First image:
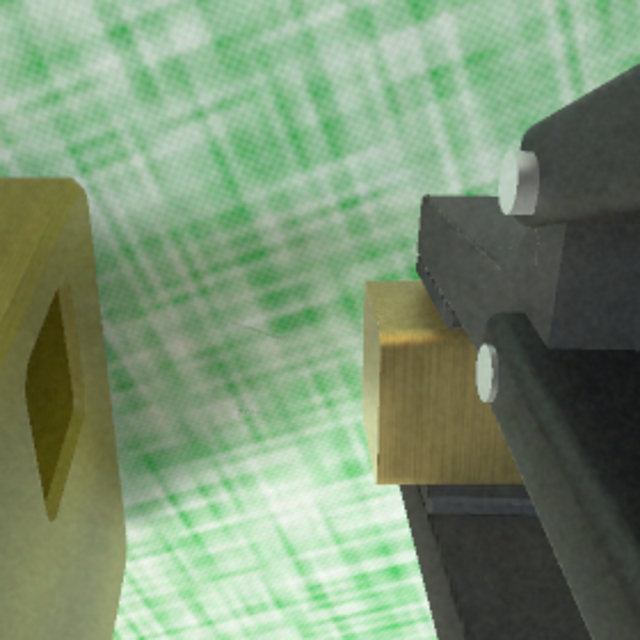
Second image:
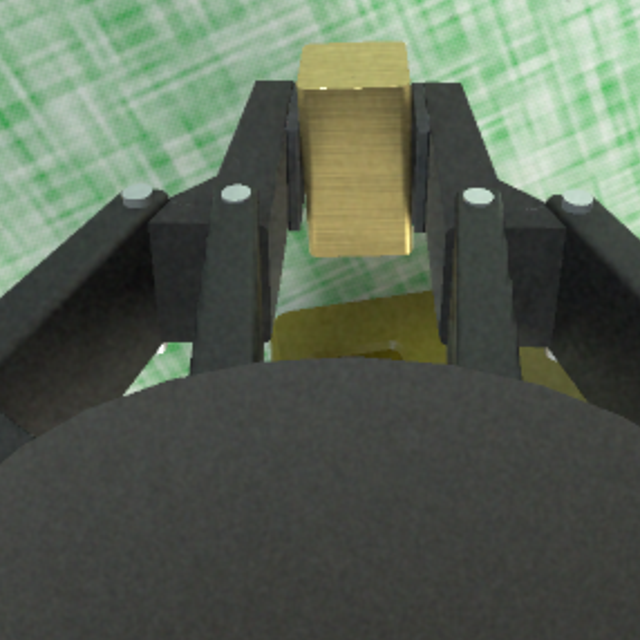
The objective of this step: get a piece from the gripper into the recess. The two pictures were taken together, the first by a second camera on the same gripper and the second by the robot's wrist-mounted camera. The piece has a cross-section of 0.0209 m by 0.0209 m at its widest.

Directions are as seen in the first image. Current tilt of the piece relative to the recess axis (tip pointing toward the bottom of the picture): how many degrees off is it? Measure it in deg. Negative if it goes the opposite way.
1
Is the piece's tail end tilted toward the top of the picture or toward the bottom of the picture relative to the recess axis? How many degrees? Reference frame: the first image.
Up, 1°
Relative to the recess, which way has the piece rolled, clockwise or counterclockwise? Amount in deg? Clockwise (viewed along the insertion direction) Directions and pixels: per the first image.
Clockwise, 13°
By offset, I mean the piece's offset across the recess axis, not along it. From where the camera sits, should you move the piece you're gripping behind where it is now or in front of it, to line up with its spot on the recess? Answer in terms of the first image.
In front
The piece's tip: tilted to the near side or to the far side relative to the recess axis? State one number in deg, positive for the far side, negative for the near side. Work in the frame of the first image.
2
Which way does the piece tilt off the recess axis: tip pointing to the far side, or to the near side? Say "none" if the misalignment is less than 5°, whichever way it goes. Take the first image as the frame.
none
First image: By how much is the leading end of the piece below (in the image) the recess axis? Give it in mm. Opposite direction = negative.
-2.6
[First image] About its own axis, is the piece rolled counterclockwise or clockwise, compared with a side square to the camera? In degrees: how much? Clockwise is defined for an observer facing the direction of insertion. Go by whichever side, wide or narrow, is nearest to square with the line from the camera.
Counterclockwise, 25°
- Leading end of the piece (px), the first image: (370, 378)
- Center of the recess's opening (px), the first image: (59, 394)
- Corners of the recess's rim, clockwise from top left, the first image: (66, 276), (84, 405), (51, 519), (26, 379)
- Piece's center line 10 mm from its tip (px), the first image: (448, 377)
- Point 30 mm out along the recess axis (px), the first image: (297, 397)
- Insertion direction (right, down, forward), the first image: [-1.00, -0.01, 0.02]
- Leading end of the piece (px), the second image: (360, 224)
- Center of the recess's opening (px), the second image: (364, 384)
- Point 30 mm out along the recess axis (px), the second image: (364, 275)
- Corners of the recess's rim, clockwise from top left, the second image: (308, 357), (398, 343), (424, 413), (325, 430)
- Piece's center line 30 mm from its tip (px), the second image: (355, 98)
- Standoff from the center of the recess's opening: 39.5 mm
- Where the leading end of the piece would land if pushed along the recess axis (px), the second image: (361, 369)
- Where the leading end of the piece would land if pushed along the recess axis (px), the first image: (67, 374)
